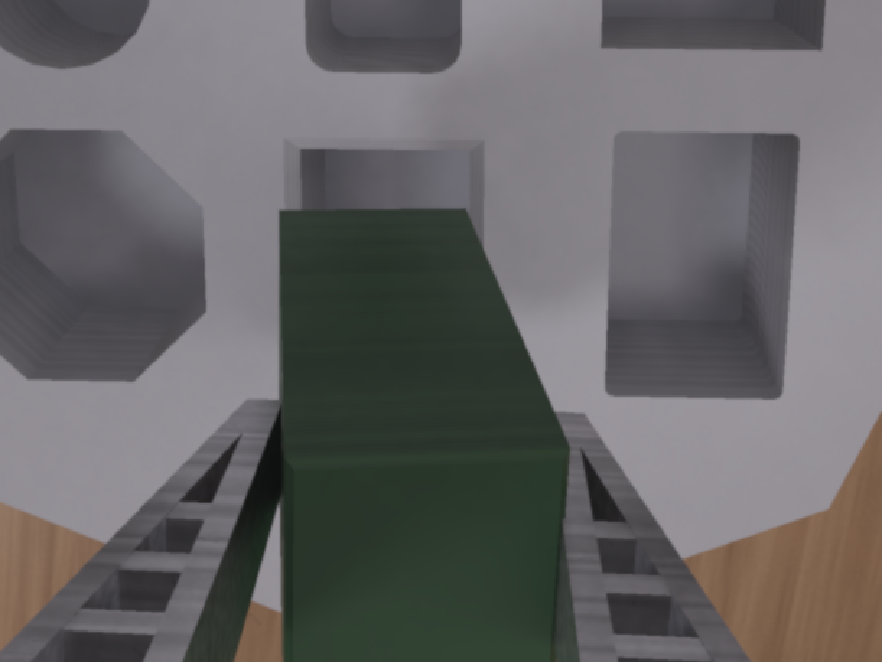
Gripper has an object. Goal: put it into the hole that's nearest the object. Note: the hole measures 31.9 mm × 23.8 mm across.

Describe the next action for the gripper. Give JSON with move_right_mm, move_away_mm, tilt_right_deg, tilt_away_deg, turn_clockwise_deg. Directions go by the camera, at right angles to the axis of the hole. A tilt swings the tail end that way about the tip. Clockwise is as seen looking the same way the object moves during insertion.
{"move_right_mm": 0.0, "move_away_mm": -0.2, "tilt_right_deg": -10, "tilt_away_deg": -1, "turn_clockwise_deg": -1}
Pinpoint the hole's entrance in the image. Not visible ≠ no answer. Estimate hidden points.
(384, 263)
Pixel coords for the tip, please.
(370, 324)
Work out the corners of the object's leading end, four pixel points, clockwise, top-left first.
(284, 213), (458, 211), (450, 427), (284, 433)
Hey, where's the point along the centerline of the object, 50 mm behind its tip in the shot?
(413, 567)
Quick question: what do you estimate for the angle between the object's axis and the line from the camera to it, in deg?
25°
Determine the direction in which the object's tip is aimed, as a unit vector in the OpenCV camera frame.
[-0.13, -0.26, 0.96]
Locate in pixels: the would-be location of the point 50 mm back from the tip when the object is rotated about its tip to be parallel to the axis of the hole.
(320, 544)
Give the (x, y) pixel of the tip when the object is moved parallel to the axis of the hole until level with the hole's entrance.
(383, 264)
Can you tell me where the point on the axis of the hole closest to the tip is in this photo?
(370, 322)
